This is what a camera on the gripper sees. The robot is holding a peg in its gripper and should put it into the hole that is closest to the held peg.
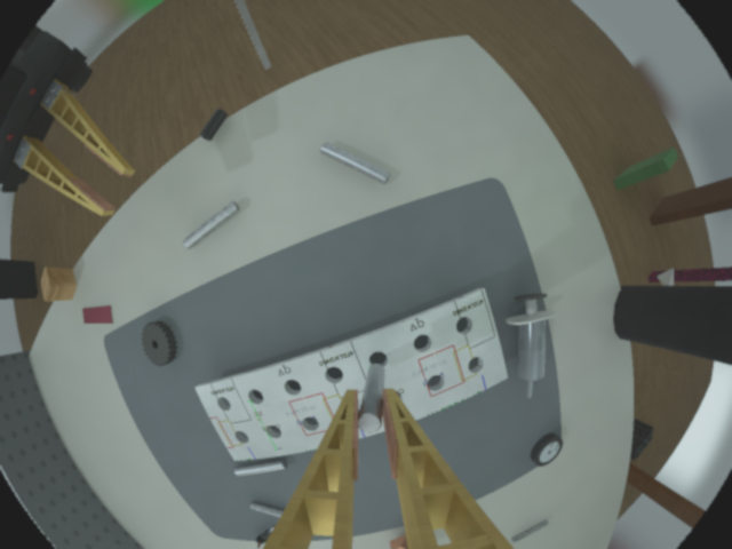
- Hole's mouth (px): (378, 360)
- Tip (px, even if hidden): (376, 370)
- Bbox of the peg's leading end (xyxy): [369, 364, 384, 377]
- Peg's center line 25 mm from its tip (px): (373, 391)
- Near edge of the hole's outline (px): (376, 351)
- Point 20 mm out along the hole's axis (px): (380, 371)
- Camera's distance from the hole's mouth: 15.3 cm
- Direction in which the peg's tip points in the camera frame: [0.09, -0.04, 1.00]
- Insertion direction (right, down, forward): [-0.01, 0.03, 1.00]
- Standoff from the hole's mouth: 9.3 mm
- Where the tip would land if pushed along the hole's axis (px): (375, 365)
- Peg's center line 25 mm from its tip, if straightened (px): (379, 388)
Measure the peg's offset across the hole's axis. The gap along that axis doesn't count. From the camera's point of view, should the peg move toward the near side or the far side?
Toward the near side.
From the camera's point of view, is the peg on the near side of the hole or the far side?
The far side.
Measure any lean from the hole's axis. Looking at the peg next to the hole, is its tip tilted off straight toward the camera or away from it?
Its tip is tilted off toward the camera.
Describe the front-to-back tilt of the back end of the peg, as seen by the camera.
Leaning away from the camera
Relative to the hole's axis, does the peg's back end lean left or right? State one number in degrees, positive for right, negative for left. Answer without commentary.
-6
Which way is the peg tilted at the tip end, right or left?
Right
